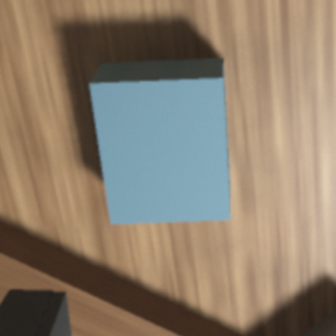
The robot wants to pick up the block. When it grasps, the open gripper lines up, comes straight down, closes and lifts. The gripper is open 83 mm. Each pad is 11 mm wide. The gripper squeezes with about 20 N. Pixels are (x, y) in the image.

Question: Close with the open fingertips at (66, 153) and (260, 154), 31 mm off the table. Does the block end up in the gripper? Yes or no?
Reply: No
